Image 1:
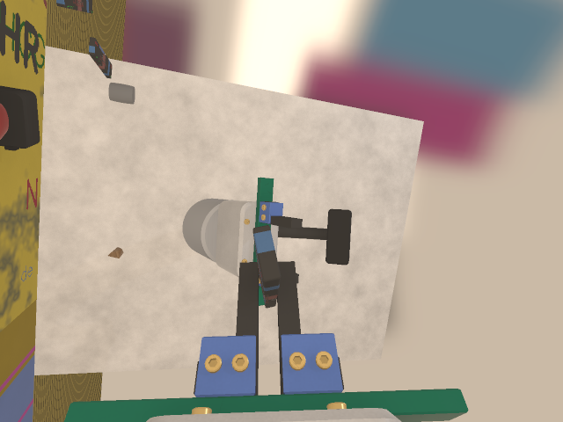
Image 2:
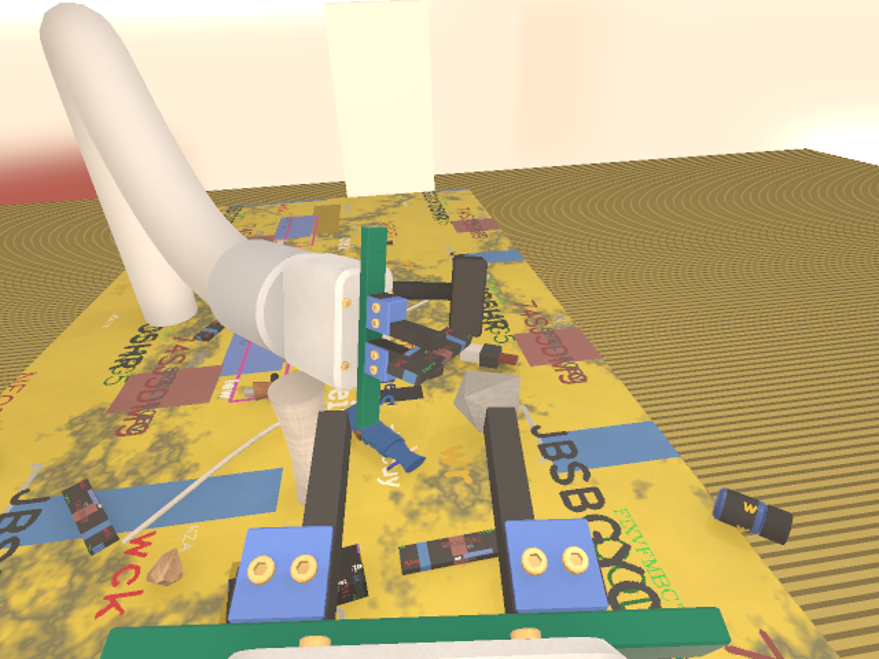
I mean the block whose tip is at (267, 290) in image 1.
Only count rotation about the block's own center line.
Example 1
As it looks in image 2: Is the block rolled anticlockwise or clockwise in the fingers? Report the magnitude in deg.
clockwise, 11°

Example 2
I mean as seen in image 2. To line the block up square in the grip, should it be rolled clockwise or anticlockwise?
anticlockwise

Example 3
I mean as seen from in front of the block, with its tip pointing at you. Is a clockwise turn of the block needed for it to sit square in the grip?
no

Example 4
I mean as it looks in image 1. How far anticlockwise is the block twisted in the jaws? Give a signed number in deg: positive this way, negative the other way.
11
